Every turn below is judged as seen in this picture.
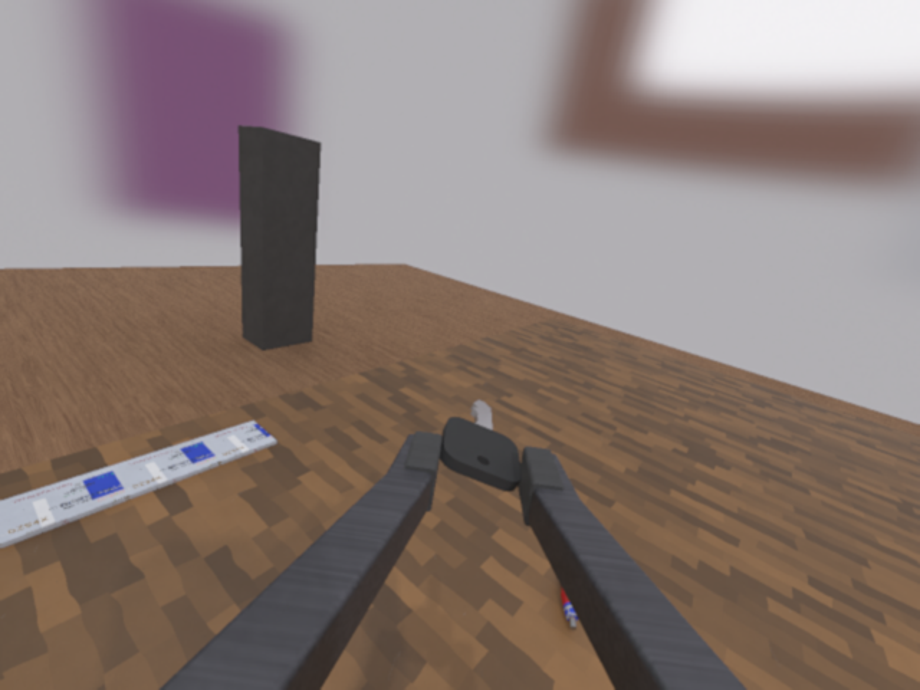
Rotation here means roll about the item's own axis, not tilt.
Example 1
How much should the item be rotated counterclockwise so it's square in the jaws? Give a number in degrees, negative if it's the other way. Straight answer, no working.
+15.8

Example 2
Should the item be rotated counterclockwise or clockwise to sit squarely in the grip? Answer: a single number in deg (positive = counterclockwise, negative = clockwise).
+15.8

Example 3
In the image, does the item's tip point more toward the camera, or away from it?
away
